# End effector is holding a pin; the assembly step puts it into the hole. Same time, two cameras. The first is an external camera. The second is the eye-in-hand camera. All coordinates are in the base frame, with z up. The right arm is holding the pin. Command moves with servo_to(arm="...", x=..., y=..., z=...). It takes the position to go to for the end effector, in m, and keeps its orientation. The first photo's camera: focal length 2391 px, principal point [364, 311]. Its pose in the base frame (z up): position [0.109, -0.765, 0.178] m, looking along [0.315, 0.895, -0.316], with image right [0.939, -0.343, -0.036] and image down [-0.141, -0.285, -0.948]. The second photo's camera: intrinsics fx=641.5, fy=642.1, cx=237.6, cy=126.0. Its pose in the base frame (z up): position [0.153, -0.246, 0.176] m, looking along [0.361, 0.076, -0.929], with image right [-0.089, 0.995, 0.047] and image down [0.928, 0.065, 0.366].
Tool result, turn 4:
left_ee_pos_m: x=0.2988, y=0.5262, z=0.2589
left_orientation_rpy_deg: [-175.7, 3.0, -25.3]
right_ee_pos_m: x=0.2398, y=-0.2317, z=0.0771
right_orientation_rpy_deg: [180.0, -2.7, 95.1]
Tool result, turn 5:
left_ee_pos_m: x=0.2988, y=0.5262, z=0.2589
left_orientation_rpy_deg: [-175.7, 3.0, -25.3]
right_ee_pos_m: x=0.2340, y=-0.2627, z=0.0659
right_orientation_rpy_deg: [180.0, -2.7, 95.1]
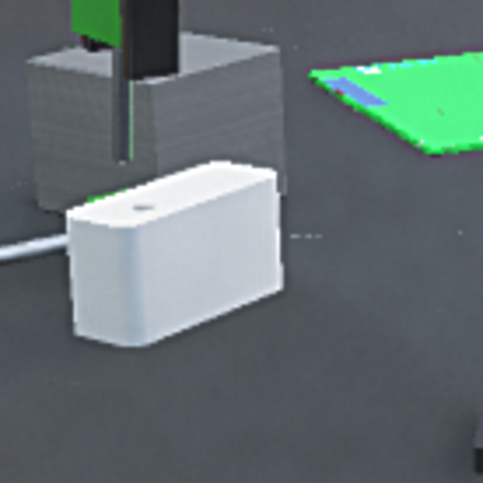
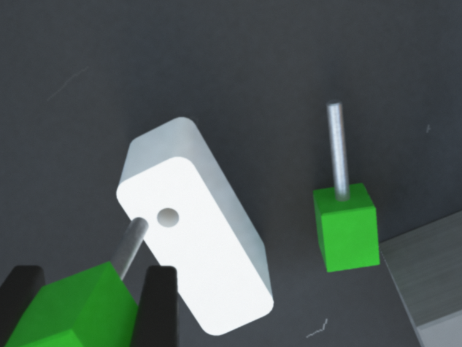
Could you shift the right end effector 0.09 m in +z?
servo_to(arm="right", x=0.2340, y=-0.2627, z=0.1559)

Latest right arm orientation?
[180.0, -2.7, 95.1]

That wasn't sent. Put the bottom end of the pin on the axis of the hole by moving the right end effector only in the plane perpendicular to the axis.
servo_to(arm="right", x=0.2395, y=-0.2566, z=0.0659)
